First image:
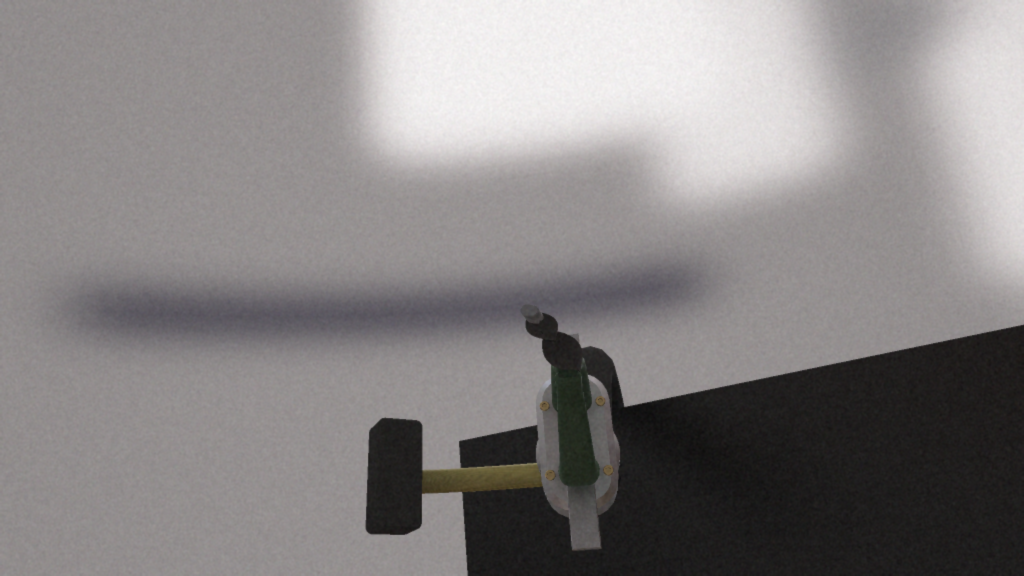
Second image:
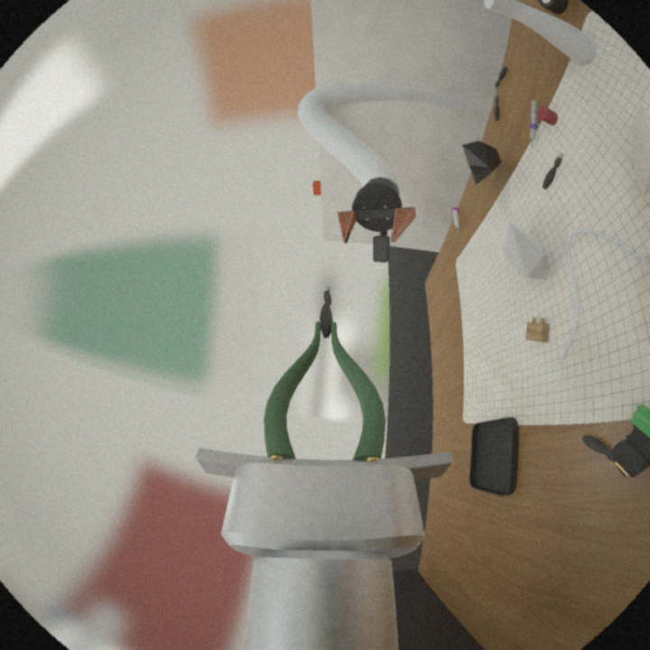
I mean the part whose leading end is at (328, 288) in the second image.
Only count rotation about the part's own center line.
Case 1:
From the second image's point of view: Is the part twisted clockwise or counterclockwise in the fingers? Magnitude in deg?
Counterclockwise, 16°
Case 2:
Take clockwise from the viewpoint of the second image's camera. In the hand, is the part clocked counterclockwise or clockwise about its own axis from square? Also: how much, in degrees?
Counterclockwise, 16°
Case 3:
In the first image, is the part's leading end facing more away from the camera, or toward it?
Toward
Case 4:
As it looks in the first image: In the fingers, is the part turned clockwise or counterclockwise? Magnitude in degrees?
Clockwise, 16°
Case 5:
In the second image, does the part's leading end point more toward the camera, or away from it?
Away
